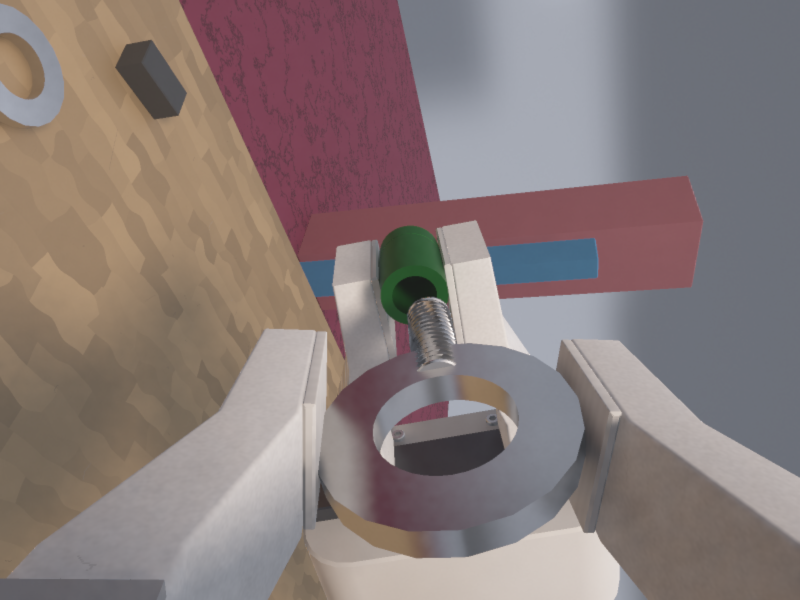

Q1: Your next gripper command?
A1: Move the gripped eye bolt 0.26 cm to the left and 0.17 cm nearer to the camera. Then guide it straight in.
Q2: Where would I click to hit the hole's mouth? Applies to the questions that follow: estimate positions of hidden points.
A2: (414, 296)
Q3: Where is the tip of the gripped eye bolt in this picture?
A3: (428, 315)
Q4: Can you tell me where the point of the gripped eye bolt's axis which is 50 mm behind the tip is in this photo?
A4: (454, 480)
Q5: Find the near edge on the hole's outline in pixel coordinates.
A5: (411, 276)
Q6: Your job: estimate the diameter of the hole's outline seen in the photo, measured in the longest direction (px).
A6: 45 px
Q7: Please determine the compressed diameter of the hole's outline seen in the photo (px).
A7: 39 px
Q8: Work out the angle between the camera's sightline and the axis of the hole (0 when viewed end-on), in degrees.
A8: 29°
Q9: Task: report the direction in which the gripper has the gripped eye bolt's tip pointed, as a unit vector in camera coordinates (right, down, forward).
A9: [-0.04, -0.49, 0.87]
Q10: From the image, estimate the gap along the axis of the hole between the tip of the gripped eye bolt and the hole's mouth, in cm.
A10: 0.66 cm
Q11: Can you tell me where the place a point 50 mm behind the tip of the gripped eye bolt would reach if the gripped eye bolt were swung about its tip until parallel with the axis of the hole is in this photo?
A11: (454, 480)
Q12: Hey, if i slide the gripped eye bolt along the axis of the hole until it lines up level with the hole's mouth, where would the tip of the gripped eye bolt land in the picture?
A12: (426, 300)
